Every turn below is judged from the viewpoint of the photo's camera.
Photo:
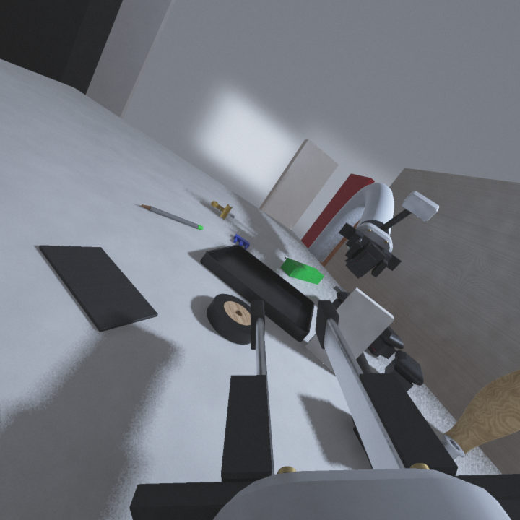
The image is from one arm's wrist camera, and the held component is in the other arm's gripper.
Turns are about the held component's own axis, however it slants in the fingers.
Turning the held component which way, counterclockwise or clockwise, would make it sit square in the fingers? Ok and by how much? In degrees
Counterclockwise, 10°
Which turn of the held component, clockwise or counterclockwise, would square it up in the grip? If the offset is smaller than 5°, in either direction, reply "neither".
Counterclockwise
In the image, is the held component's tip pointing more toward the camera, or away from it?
Toward
